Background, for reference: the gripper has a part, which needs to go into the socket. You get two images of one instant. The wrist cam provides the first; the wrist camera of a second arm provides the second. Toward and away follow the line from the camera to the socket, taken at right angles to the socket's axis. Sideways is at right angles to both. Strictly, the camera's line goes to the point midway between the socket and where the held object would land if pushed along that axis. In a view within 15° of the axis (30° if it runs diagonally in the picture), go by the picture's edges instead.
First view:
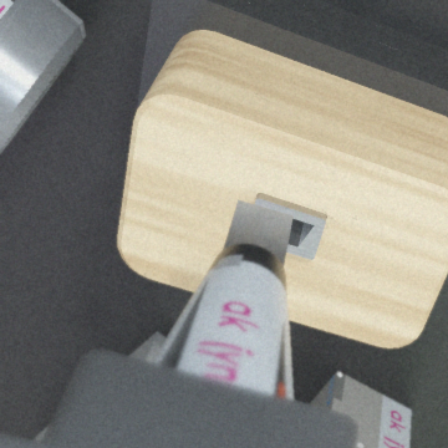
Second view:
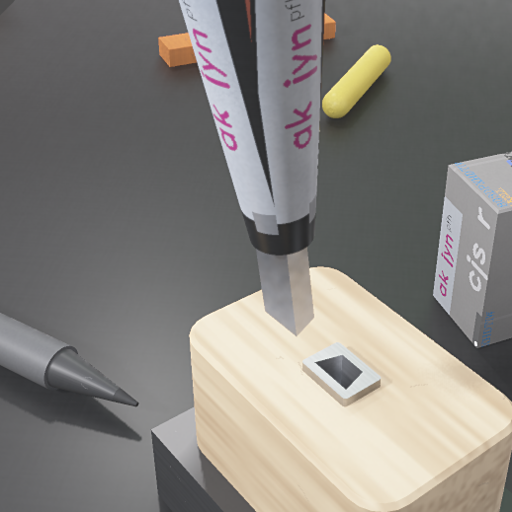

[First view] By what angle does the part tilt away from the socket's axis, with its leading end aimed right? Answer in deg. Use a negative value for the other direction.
-1

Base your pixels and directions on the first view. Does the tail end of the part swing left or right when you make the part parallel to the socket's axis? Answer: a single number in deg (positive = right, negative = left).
-1

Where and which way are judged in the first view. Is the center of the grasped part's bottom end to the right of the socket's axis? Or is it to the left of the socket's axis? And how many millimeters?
4 mm left

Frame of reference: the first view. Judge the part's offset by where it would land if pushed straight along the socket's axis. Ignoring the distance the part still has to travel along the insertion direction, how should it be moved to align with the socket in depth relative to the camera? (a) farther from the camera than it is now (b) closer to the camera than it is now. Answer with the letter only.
a

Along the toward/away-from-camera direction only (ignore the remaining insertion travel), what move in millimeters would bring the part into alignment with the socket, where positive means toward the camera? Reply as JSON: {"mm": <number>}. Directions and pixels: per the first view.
{"mm": -15}

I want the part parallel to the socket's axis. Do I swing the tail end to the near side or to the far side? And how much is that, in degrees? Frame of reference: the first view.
6° to the far side

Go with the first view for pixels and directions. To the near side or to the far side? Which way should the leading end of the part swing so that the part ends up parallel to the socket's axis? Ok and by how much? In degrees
6° to the near side
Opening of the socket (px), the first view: [285, 229]
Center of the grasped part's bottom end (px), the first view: [262, 221]
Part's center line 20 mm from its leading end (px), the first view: [247, 284]
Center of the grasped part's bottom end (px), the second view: [292, 317]
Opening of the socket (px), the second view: [341, 369]
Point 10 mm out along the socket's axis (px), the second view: [343, 329]
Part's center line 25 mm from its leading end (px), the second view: [277, 195]
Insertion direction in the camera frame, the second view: [-0.06, 0.83, 0.56]
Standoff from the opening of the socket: 24 mm
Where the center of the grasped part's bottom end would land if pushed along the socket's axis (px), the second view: [291, 417]
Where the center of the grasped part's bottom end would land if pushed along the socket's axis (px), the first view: [283, 151]
